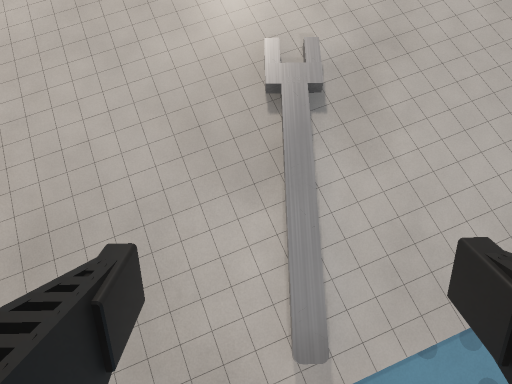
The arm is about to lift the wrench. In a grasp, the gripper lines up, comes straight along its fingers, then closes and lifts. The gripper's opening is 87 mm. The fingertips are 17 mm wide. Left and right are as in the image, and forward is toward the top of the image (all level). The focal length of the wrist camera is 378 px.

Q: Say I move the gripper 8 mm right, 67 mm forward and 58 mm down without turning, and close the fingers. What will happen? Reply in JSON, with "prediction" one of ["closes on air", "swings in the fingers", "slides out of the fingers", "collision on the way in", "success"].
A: {"prediction": "success"}
